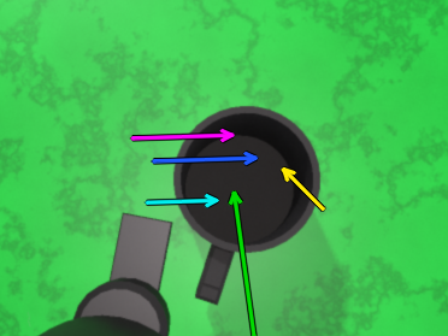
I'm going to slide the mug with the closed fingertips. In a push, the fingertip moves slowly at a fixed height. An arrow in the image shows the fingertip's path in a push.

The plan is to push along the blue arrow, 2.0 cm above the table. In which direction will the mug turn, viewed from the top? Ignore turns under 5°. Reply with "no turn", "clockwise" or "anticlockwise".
clockwise
